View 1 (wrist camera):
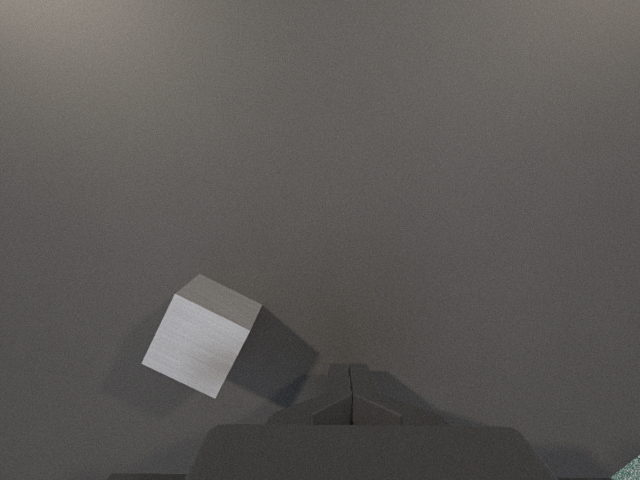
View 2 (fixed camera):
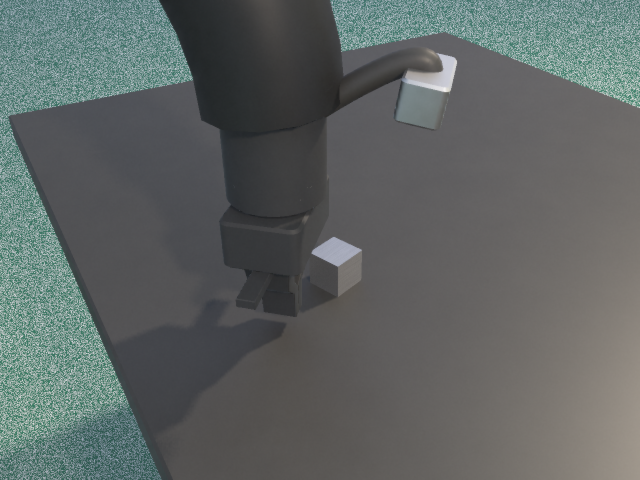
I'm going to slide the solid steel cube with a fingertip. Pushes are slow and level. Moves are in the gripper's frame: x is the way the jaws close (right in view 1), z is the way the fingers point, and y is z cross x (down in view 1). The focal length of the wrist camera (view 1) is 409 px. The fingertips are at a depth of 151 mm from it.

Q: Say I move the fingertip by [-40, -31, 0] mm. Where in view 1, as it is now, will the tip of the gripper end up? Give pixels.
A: [236, 311]

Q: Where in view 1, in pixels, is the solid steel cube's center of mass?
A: [206, 331]

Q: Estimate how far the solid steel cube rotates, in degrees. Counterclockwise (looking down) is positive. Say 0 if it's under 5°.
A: 27

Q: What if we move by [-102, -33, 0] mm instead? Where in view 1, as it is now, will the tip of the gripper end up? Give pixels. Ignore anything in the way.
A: [64, 303]

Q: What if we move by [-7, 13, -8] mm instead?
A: [330, 437]

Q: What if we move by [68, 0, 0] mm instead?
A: [533, 394]
